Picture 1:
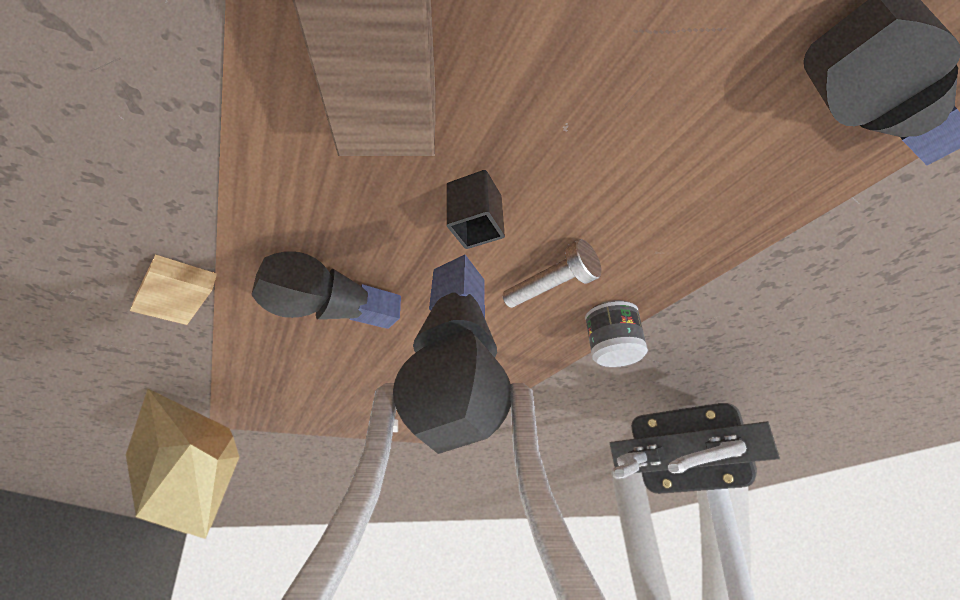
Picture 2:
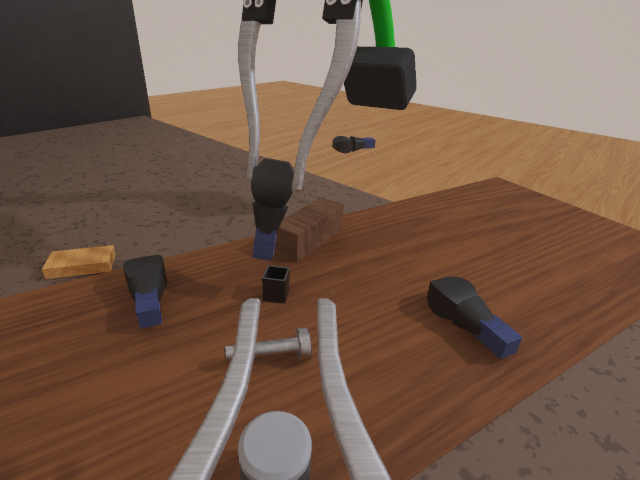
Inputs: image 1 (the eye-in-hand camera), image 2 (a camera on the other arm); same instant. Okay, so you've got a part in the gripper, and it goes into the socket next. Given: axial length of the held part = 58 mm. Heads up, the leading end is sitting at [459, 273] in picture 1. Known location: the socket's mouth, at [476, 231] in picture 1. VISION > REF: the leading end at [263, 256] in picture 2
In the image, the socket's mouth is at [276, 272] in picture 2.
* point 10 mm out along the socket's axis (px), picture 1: [477, 256]
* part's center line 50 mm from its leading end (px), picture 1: [452, 406]
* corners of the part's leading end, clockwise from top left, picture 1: [434, 268], [464, 254], [483, 278], [453, 291]
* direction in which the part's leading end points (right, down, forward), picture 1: [0.00, -0.68, 0.74]
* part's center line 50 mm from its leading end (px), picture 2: [275, 174]
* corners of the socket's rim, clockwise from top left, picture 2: [269, 266], [287, 268], [283, 279], [264, 277]
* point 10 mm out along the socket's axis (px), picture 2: [276, 259]
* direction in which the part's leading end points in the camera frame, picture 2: [-0.16, 0.96, 0.22]
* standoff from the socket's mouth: 12.6 mm
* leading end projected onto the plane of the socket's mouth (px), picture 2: [263, 273]
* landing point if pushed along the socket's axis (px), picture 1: [458, 241]
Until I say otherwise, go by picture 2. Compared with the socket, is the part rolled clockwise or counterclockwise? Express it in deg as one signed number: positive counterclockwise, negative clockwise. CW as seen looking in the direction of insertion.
6.1
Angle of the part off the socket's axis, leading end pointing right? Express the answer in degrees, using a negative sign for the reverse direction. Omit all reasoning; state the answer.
-9.2
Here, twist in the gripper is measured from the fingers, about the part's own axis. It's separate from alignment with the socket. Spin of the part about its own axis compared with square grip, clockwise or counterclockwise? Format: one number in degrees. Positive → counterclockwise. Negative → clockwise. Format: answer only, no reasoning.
30.4
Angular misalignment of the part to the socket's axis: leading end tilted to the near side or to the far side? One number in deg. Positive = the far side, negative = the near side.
-15.1
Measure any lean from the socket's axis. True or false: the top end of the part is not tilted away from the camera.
False
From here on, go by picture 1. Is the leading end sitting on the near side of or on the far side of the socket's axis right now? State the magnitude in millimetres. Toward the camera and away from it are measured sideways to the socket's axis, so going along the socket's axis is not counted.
far side, 5.1 mm
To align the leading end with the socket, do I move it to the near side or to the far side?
near side
